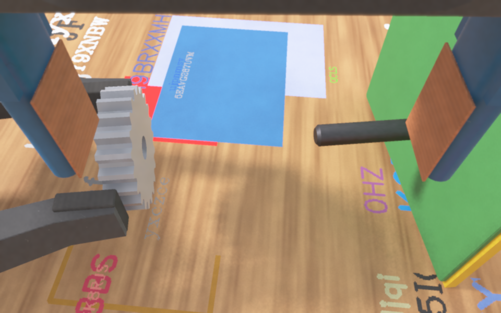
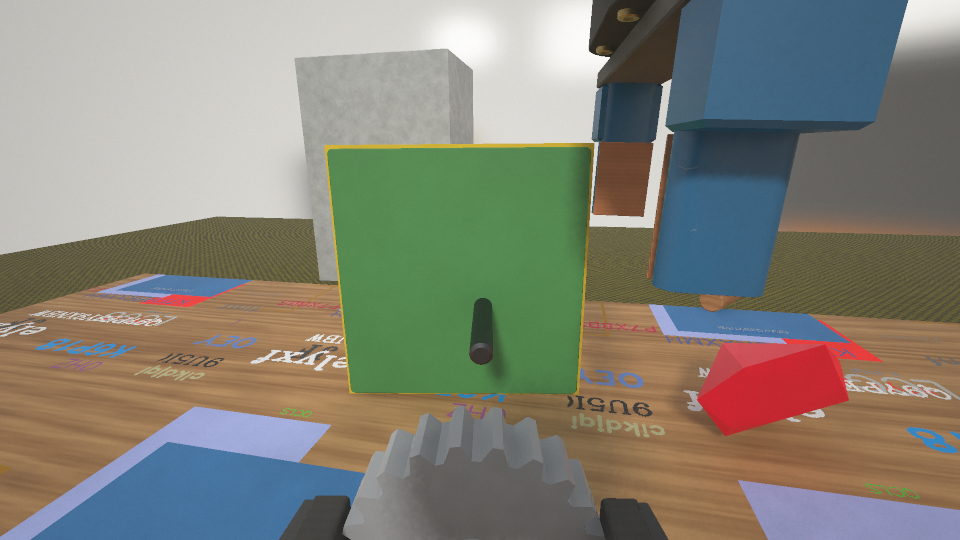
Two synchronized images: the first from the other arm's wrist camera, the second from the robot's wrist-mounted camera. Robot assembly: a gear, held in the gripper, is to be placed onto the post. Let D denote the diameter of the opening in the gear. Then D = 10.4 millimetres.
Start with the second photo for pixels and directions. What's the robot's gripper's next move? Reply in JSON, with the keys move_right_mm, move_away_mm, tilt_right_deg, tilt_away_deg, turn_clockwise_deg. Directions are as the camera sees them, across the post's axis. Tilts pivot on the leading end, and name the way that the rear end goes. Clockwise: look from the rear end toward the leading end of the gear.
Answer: {"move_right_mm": 0.0, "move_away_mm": -0.1, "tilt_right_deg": 0, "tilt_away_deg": 0, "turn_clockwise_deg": 0}
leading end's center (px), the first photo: (144, 147)
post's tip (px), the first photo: (315, 135)
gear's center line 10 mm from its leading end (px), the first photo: (120, 149)
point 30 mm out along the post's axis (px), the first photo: (248, 140)
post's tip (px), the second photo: (481, 355)
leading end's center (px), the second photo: (475, 506)
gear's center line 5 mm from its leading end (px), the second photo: (474, 525)
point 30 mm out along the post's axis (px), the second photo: (479, 396)
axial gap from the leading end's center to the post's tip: 75.3 mm
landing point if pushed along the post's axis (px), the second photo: (481, 355)
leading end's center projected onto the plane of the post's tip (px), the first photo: (315, 135)
